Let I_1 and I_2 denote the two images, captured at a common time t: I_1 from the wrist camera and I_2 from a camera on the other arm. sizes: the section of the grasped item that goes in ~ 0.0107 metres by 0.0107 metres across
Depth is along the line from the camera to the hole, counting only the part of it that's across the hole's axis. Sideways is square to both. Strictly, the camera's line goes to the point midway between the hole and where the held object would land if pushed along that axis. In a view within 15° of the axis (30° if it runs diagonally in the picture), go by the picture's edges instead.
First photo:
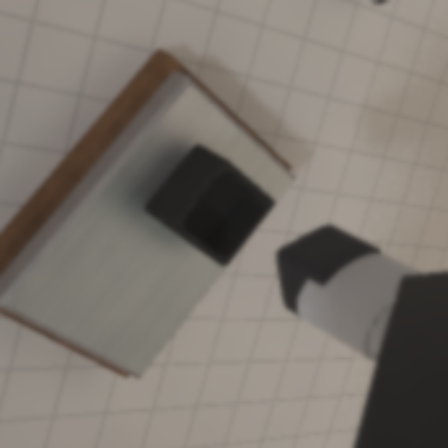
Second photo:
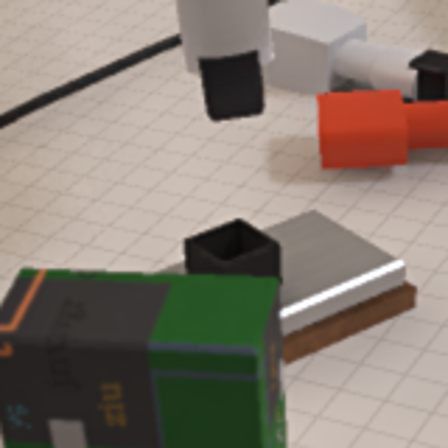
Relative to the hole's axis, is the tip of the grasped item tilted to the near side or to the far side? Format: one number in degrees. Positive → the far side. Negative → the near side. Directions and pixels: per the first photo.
-4

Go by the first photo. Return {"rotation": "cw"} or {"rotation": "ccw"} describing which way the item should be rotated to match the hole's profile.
{"rotation": "ccw"}

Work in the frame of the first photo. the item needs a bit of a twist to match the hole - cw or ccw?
ccw

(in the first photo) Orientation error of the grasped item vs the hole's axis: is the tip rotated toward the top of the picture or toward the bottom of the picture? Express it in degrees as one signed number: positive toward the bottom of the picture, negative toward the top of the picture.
2

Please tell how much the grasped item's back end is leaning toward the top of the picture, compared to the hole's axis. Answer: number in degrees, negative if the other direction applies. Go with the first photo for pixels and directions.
2

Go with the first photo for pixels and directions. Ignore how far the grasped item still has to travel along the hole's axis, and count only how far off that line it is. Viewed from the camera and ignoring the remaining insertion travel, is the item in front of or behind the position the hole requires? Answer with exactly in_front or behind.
in_front
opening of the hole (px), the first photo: [226, 214]
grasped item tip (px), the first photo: [304, 263]
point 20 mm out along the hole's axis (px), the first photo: [293, 257]
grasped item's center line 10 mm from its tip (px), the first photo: [350, 289]
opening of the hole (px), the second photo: [231, 241]
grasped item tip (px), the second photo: [236, 108]
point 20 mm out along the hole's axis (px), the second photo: [223, 143]
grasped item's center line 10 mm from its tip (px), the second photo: [228, 52]
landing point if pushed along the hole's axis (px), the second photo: [246, 249]
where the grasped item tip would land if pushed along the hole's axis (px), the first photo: [206, 202]

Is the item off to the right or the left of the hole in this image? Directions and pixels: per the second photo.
The right

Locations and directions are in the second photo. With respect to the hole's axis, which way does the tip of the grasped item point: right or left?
right

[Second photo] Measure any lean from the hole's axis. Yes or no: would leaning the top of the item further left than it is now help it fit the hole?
no
